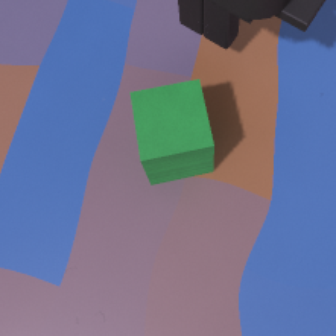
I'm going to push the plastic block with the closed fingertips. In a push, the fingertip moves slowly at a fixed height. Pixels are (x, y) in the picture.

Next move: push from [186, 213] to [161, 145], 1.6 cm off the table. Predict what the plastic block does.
It slides, and turns clockwise by about 45° (seen from above).
